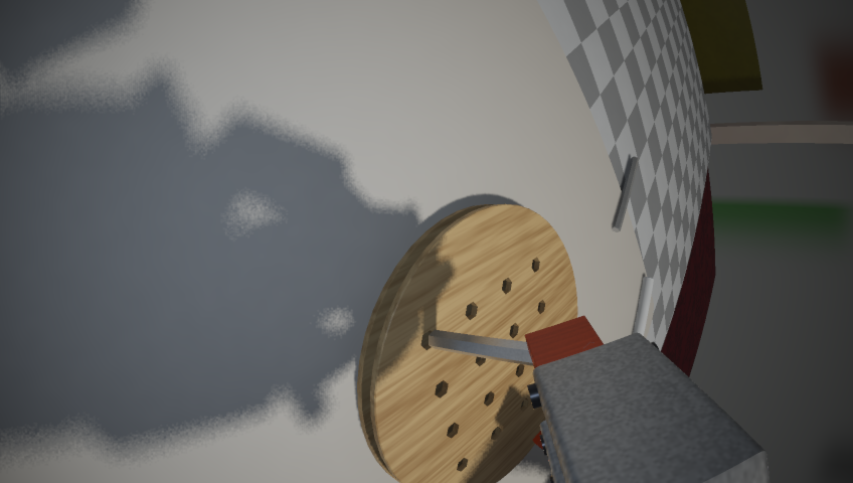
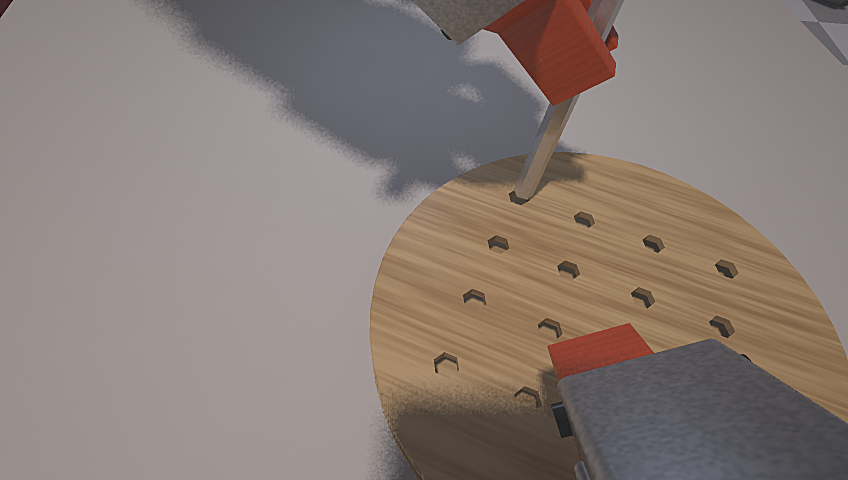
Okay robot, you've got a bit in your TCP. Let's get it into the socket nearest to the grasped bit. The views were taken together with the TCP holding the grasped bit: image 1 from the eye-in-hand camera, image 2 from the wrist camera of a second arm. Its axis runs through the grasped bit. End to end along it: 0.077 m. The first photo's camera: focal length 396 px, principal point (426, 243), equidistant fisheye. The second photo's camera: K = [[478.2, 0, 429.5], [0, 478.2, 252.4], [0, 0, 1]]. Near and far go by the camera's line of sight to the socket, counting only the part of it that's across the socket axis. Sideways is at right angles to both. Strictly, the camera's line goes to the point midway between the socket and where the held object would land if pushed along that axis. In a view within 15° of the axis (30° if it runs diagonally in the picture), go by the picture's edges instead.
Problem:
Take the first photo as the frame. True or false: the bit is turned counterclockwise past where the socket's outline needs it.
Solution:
True

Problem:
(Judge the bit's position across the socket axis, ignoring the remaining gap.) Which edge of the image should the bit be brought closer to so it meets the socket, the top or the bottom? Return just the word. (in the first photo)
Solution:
bottom

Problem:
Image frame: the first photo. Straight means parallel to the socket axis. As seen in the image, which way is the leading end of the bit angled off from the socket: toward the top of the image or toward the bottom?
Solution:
bottom

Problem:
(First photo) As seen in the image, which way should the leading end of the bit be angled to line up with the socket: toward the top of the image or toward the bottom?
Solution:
top

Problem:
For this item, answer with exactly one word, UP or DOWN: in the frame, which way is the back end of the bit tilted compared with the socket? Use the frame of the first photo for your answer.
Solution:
UP
